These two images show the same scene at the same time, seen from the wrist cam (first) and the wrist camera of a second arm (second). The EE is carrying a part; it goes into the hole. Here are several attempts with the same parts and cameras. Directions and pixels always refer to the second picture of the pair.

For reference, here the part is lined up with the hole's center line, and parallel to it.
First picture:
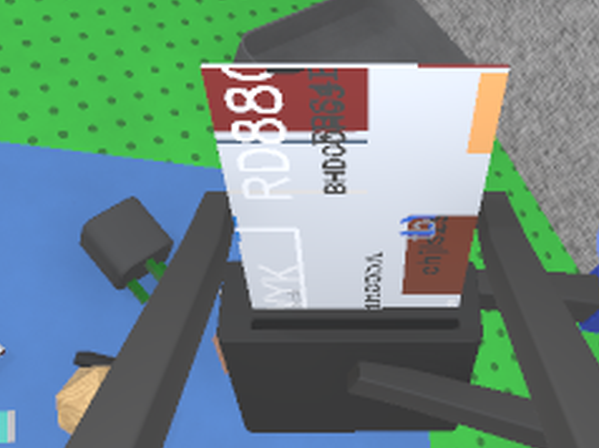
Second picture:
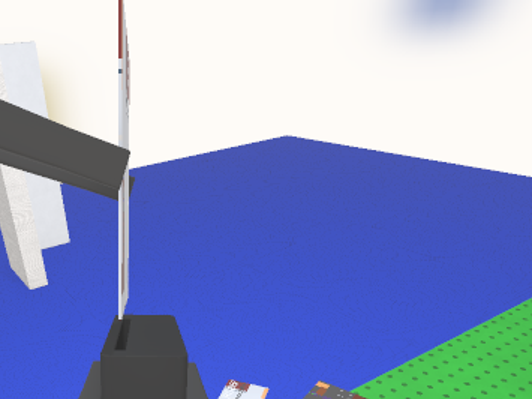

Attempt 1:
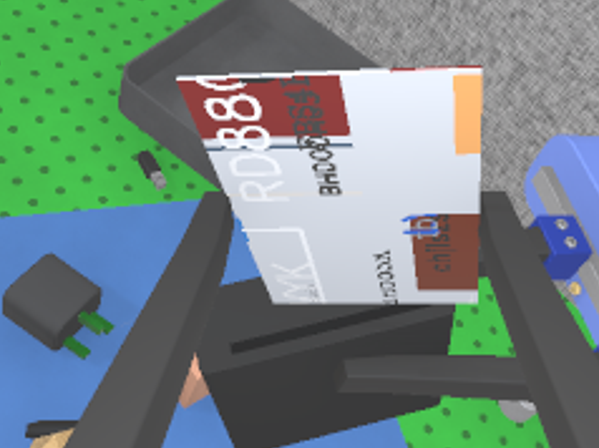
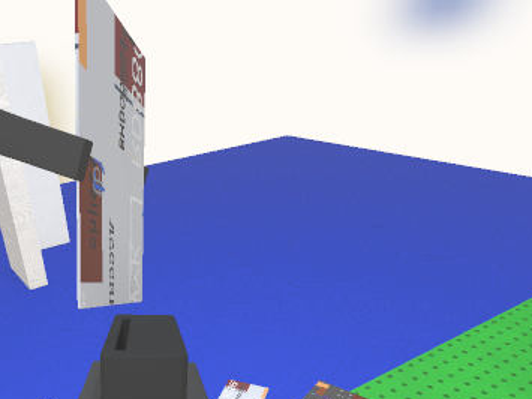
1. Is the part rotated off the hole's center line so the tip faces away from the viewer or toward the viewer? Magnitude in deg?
5 degrees toward

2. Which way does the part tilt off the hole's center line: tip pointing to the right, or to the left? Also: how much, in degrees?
0 degrees

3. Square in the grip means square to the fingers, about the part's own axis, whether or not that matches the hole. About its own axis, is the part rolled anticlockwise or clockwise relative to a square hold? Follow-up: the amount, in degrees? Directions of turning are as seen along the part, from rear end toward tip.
4 degrees clockwise
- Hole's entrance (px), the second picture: (124, 331)

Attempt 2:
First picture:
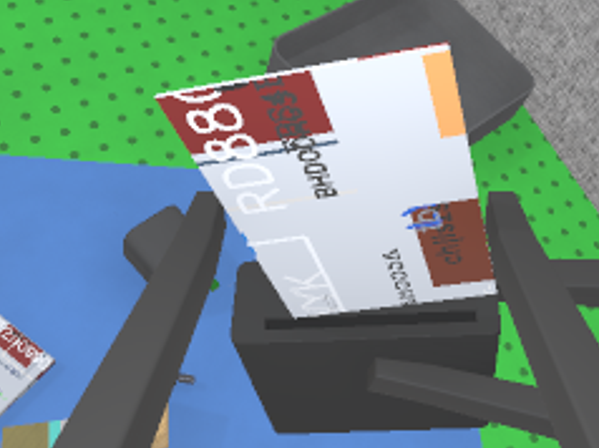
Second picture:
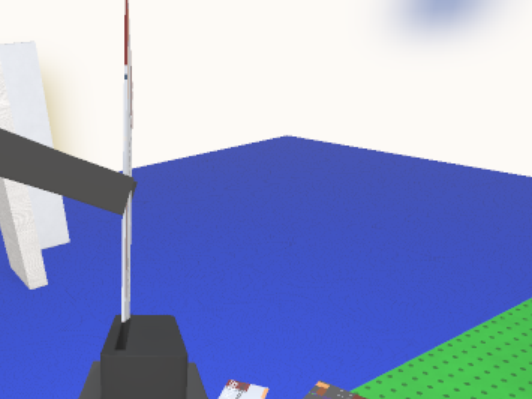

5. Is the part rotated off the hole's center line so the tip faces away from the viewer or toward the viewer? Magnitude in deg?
9 degrees toward

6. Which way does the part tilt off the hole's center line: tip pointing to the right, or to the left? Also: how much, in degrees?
1 degree left

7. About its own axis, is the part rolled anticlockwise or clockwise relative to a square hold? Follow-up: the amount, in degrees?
0 degrees
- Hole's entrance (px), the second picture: (124, 331)

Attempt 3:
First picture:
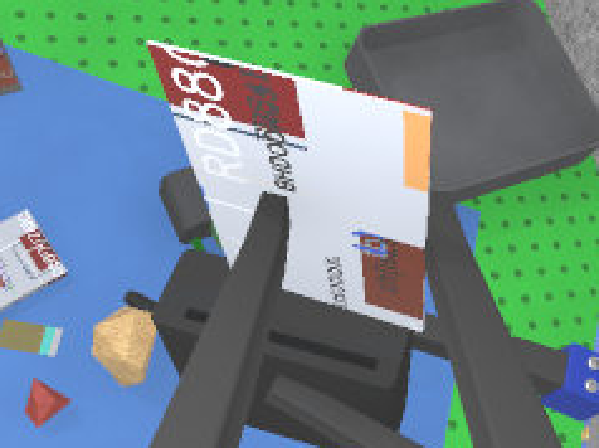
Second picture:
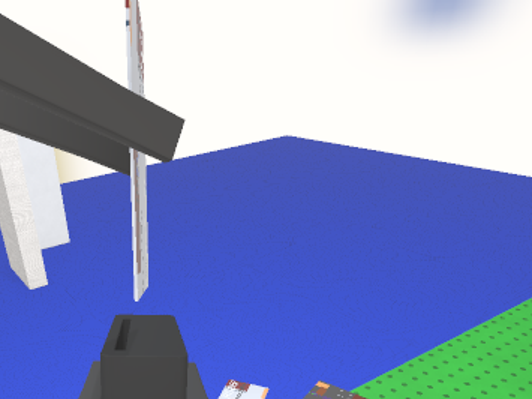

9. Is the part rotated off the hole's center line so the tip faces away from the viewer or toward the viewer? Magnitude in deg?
2 degrees toward

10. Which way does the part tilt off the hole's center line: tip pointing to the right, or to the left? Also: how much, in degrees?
2 degrees right

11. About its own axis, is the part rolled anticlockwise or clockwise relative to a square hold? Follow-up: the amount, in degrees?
20 degrees clockwise
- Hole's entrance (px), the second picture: (124, 331)
